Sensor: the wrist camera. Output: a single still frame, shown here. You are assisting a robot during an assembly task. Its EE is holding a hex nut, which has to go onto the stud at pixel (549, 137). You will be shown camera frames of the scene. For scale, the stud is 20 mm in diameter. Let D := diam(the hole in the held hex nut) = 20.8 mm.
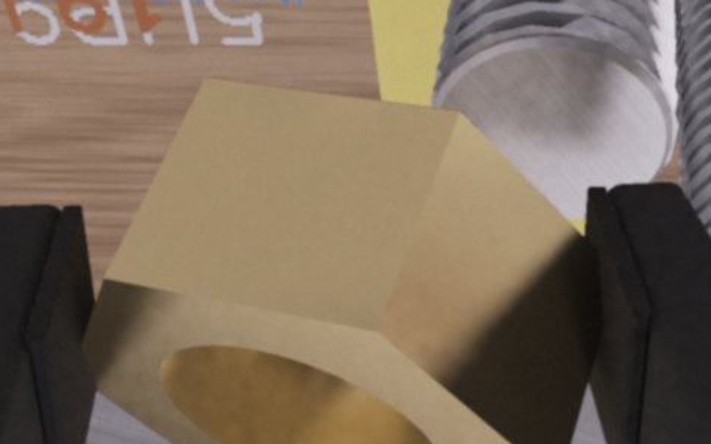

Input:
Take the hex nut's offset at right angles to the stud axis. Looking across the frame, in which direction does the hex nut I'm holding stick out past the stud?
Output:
To the left.
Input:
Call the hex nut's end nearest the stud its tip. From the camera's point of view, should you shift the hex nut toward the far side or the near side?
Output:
The near side
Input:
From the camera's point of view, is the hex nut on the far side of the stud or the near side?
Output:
The far side
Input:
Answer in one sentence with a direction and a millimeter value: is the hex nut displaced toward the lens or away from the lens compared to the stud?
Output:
It is displaced 1.6 mm away from the lens.
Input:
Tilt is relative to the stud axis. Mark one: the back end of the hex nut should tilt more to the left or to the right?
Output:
right
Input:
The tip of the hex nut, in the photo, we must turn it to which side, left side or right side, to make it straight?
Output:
left
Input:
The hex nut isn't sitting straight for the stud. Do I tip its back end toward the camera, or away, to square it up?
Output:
Toward
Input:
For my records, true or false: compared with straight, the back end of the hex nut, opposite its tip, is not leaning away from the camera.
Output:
False
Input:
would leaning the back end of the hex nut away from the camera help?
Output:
no
